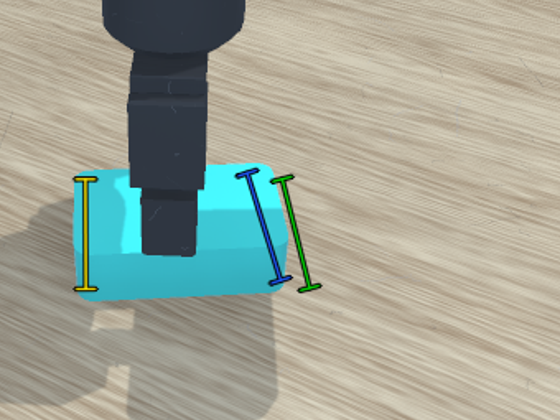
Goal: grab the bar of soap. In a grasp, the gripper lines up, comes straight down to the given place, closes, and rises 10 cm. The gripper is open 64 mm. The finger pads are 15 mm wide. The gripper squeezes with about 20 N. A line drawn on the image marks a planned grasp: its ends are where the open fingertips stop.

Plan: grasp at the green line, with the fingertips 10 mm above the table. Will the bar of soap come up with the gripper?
No
